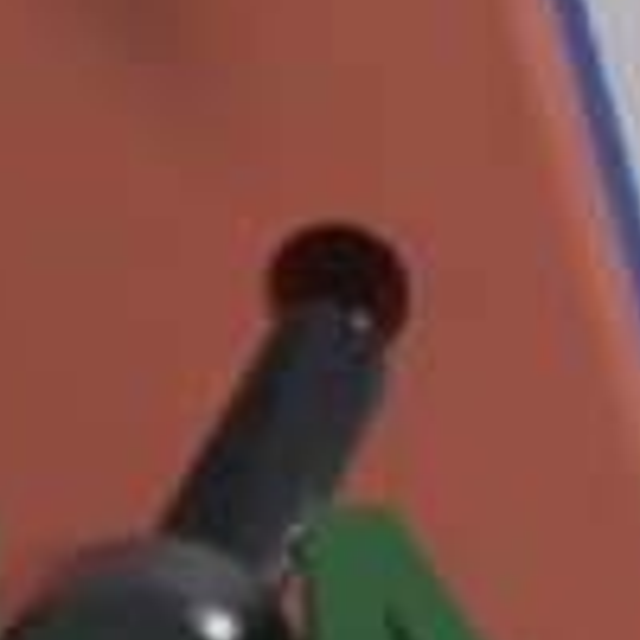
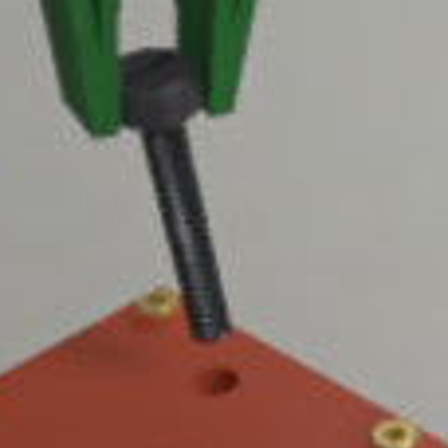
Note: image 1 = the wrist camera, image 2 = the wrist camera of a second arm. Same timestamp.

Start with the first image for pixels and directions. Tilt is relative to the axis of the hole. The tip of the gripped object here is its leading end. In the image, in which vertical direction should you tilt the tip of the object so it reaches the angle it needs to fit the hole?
Down

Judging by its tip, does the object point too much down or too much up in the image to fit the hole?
up

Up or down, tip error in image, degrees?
Up 5°

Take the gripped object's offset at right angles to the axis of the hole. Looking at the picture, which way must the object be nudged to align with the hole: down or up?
Up

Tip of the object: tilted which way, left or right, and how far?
6° to the right

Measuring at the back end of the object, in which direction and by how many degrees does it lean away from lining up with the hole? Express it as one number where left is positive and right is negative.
+6°
